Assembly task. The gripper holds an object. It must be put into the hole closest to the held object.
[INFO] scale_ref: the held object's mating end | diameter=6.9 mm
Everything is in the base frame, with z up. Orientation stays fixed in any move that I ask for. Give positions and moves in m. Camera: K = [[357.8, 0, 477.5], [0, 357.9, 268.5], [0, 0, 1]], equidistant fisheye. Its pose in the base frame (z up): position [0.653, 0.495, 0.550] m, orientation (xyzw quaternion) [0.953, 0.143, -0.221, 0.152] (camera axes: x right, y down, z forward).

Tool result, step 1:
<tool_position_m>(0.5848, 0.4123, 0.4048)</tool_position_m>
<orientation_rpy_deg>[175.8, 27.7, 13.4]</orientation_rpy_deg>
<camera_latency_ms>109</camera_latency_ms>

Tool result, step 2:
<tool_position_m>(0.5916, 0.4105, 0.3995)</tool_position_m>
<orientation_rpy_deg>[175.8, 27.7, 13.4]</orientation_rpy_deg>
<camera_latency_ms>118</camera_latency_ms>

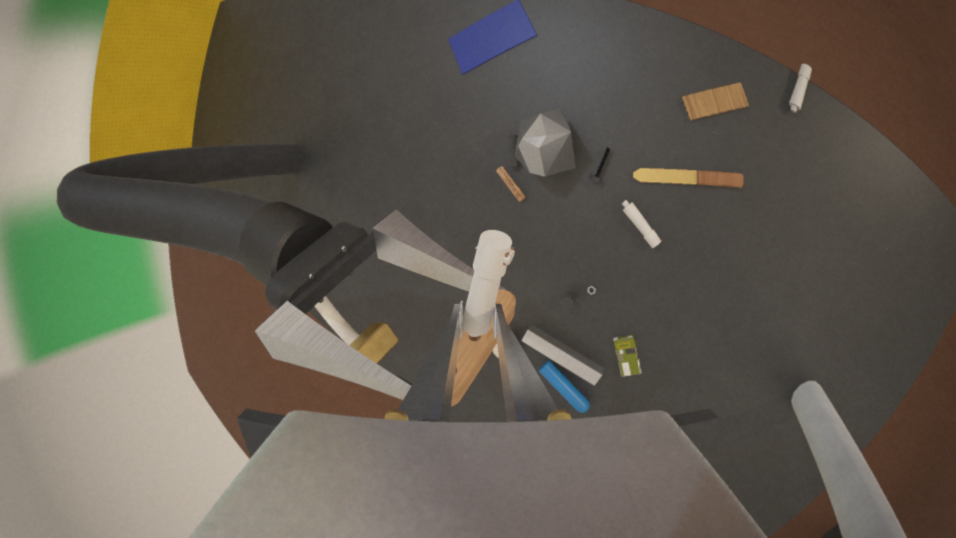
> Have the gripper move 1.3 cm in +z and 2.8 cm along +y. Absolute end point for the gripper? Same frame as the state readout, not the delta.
(0.5916, 0.4385, 0.4125)
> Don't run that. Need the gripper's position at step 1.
(0.5848, 0.4123, 0.4048)
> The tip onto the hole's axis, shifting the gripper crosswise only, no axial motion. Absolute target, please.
(0.5886, 0.4127, 0.3944)
